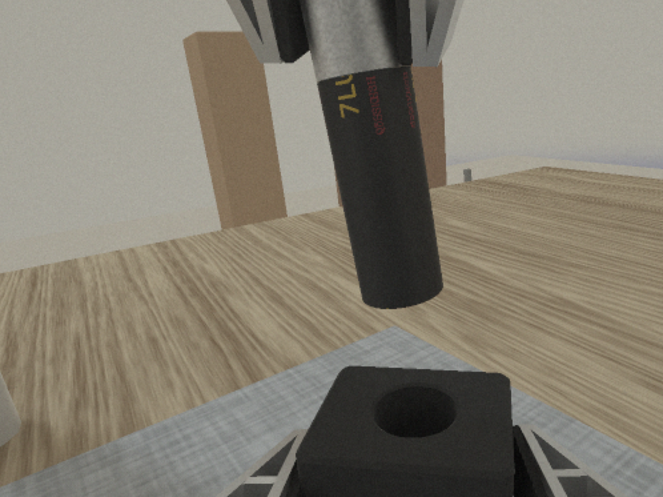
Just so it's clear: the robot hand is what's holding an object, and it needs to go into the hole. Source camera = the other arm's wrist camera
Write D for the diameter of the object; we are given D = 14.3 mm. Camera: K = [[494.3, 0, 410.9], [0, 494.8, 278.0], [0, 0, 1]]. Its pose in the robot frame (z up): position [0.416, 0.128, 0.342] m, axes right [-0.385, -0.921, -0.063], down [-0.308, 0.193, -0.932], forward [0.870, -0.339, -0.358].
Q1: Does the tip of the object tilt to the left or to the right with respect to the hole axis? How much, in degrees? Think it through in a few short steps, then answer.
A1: Tip at (403, 293)
30 mm back along its center line: (371, 114)
If it were straight, that would be at (393, 111)
The difference has a component of 22.4 px to the left
At about 6.54 px/mm, that's 22.4 / 6.54 = 3.4 mm
Its rear end leans asin(3.4 / 30) = 7° that way, so its tip points to the right
Final answer: 7° right
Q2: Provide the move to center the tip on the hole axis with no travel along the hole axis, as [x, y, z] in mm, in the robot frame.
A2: [4.0, -2.8, 0.0]
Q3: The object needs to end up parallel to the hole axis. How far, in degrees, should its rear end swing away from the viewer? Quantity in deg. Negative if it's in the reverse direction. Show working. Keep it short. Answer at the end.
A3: If it were straight, the object would be seen about 67° from end-on
It's seen about 69° from end-on
Its rear end leans 69 - 67 = 2° away from the viewer, so its tip points toward the viewer
Final answer: -2
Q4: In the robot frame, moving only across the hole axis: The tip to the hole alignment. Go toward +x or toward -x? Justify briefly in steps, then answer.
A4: Move to the right ≈ 1.1 mm, along [-0.36, -0.93, -0.02]
Move away from the viewer ≈ 4.7 mm, along [0.93, -0.36, 0.01]
x: 1.1 × -0.36 + 4.7 × 0.93 = 4.0 mm
Final answer: +x
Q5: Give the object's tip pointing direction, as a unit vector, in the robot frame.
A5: [-0.05, -0.08, -1.00]
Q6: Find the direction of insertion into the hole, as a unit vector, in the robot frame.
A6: [0.01, 0.02, -1.00]
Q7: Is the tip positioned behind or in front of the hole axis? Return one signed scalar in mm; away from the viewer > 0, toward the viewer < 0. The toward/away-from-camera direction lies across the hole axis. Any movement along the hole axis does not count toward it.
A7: -4.7
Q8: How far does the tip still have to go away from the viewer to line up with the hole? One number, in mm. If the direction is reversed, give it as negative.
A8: 4.7
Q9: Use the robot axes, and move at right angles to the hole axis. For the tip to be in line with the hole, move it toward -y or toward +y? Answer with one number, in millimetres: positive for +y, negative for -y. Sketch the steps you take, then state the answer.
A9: Move to the right ≈ 1.1 mm, along [-0.36, -0.93, -0.02]
Move away from the viewer ≈ 4.7 mm, along [0.93, -0.36, 0.01]
y: 1.1 × -0.93 + 4.7 × -0.36 = -2.7 mm
Final answer: -2.7
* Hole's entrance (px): (415, 407)
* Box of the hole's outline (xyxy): [373, 384, 457, 435]
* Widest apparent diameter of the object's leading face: 82 px
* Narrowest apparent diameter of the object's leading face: 30 px
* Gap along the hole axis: 27.4 mm
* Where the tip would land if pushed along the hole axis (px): (410, 422)
